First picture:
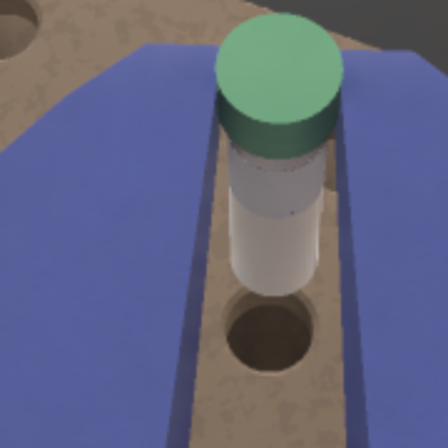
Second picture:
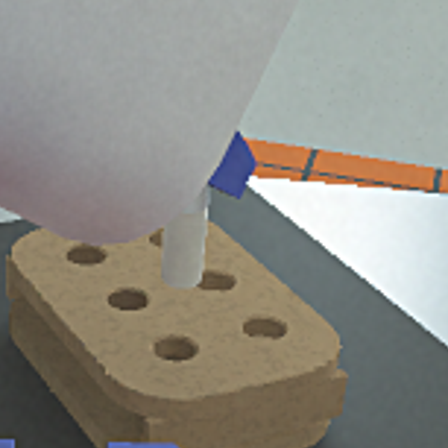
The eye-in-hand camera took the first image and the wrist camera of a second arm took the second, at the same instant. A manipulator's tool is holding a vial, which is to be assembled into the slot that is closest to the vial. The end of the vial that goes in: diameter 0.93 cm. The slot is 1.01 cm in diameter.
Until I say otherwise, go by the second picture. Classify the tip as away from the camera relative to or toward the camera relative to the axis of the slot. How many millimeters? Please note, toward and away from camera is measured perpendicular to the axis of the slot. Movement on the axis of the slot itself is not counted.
0.2 mm toward

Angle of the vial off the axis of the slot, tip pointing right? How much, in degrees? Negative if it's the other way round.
0
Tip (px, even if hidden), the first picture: [273, 258]
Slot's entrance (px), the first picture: [269, 326]
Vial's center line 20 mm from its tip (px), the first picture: [276, 168]
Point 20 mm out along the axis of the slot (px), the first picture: [271, 250]
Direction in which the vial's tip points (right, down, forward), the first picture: [-0.01, 0.64, 0.77]
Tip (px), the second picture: [180, 279]
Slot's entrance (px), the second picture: [174, 347]
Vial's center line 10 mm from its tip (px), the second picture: [184, 239]
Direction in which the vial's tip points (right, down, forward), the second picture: [-0.03, 0.88, 0.47]
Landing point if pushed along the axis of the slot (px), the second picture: [175, 348]
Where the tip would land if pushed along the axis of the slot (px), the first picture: [271, 327]

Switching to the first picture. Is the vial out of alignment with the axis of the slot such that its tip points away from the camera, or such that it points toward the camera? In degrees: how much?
0°
